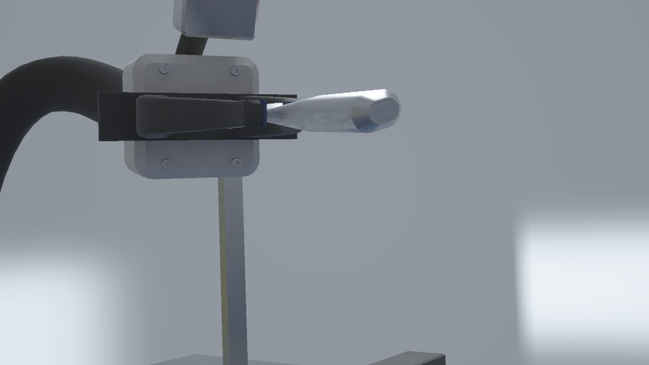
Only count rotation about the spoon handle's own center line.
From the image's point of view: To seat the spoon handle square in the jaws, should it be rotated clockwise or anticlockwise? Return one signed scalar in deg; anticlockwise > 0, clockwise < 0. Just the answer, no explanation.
-15
